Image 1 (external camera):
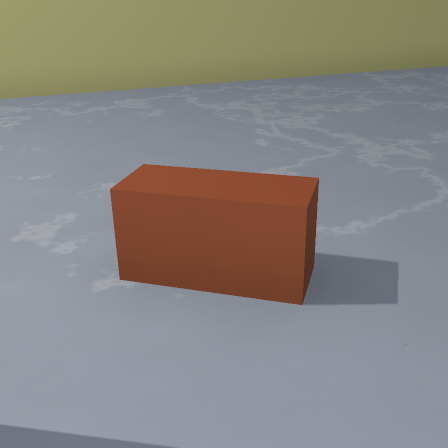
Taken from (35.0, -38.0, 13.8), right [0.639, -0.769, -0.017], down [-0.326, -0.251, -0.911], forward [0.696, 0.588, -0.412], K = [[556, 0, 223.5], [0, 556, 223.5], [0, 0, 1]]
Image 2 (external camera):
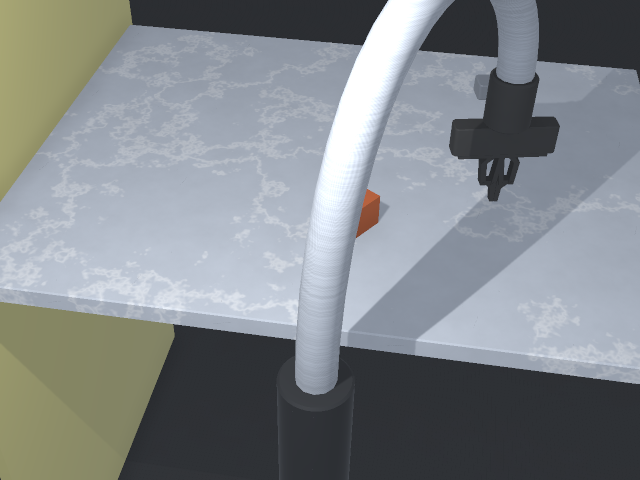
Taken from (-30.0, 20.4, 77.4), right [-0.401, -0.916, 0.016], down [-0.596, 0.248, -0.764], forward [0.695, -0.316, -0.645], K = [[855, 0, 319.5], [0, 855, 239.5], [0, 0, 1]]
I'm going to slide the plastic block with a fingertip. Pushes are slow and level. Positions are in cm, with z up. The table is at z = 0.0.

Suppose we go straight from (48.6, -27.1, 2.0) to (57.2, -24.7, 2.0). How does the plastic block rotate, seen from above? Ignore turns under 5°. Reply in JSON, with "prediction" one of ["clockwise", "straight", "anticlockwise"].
{"prediction": "anticlockwise"}
